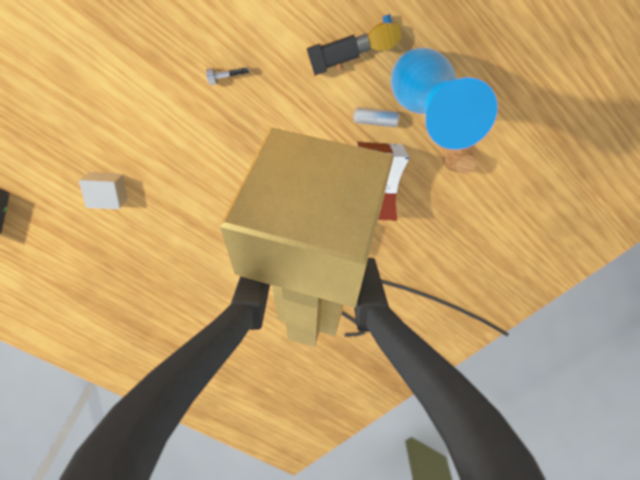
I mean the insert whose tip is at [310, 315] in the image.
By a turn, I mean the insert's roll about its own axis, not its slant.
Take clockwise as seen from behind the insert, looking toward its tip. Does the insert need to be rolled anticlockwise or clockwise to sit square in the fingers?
Anticlockwise
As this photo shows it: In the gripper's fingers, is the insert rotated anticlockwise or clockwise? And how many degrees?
Clockwise, 15.7°
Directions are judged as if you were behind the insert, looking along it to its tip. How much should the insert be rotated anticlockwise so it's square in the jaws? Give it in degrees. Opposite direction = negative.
+15.7
